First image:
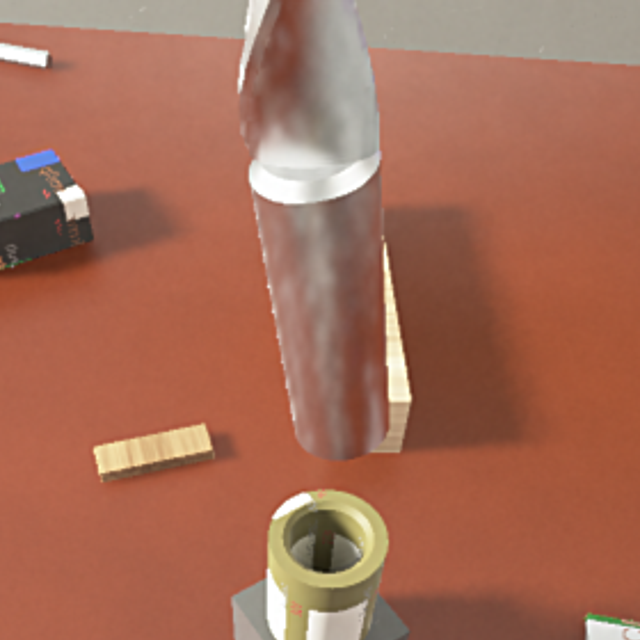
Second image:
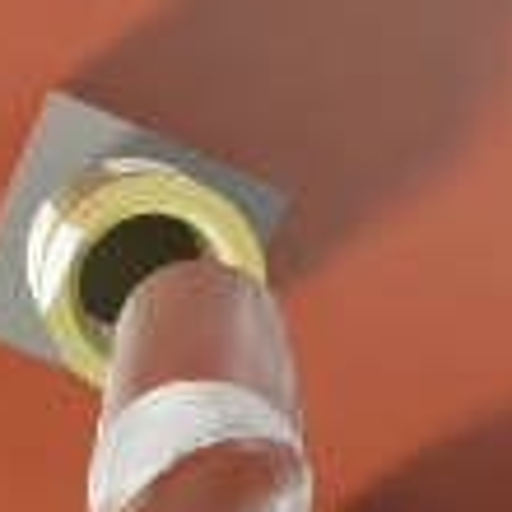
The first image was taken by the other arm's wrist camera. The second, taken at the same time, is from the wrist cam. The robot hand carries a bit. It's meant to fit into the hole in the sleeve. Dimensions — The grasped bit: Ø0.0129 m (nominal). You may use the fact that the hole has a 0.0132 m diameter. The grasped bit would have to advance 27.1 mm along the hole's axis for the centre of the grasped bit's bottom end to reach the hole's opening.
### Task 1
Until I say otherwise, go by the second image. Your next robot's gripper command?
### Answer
Tilt the bit's rear end 7° right and 5° up in the image, pivoting on its leading end. Move the bit 0.8 mm left and 0.8 mm up in the image. Then guide it straight in.
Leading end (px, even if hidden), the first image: [342, 430]
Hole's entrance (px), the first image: [328, 537]
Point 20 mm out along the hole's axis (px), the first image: [336, 458]
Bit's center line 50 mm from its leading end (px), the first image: [300, 40]
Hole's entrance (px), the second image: [154, 288]
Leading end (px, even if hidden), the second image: [201, 340]
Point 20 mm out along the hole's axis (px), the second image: [180, 317]
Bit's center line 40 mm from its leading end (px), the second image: [199, 496]
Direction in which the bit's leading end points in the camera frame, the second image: [0.02, -0.07, 1.00]
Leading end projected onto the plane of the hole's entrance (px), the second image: [163, 297]
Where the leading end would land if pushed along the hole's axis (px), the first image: [329, 542]
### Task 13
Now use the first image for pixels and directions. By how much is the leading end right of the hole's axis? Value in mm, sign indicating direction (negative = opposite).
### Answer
0.4
